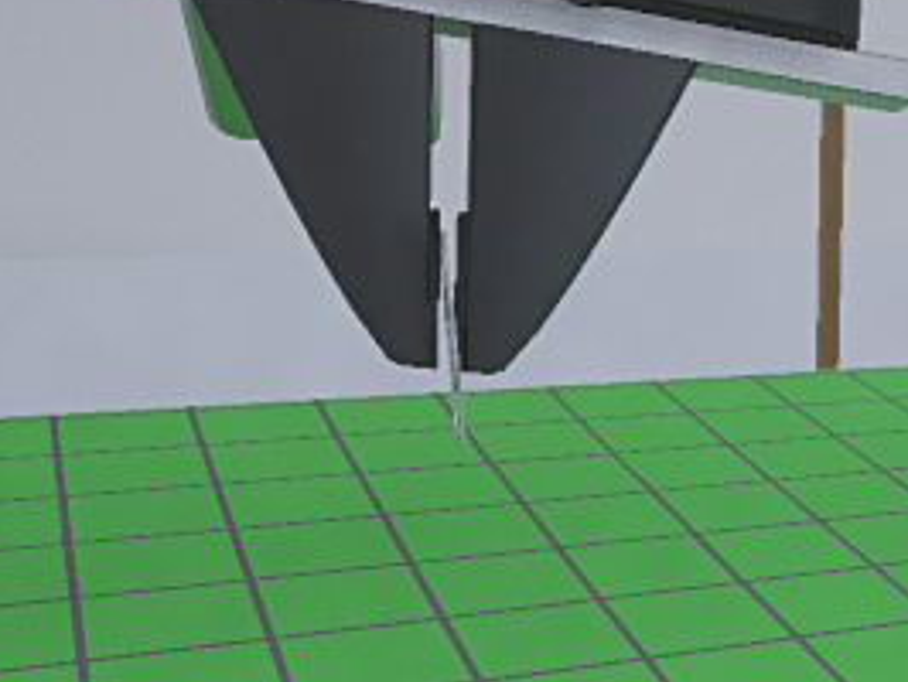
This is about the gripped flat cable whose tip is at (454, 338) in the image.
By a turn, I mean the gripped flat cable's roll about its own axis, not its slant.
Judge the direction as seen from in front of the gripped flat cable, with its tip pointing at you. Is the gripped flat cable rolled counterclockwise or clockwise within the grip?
counterclockwise

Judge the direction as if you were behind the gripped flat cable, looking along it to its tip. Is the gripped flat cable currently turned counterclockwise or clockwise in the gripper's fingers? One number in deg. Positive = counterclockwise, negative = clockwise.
-6.4

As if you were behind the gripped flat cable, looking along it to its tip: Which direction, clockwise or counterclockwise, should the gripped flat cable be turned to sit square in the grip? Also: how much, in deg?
counterclockwise, 6.4°
